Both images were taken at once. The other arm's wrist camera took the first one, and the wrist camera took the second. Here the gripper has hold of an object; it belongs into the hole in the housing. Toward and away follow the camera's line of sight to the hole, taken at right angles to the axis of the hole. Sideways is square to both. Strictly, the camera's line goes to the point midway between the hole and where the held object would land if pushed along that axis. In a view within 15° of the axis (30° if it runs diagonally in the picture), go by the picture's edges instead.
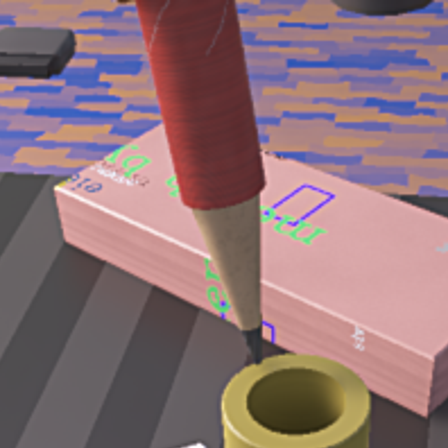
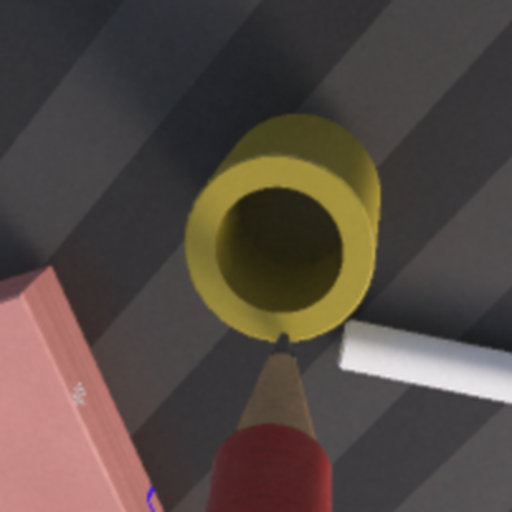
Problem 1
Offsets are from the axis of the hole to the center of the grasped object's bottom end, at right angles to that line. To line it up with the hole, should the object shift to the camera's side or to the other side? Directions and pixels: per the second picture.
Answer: the camera's side
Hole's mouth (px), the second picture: (279, 251)
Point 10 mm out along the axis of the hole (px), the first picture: (295, 361)
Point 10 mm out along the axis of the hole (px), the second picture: (272, 268)

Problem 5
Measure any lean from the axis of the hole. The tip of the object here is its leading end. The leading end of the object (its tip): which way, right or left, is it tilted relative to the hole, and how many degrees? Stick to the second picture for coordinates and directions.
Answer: Left, 6°

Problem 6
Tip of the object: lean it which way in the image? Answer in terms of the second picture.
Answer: Right
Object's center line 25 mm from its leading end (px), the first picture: (235, 251)
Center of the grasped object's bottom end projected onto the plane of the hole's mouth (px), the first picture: (258, 364)
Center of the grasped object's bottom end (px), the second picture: (284, 336)
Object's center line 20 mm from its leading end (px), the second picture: (278, 403)
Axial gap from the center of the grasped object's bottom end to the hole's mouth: 0.000 m
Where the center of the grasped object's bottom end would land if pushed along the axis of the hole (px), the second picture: (284, 336)
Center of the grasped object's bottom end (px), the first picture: (258, 362)
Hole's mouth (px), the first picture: (296, 400)

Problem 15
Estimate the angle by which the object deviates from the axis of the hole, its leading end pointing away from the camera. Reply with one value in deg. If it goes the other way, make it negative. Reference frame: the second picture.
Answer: -9

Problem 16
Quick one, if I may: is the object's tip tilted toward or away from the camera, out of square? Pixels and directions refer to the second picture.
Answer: Toward
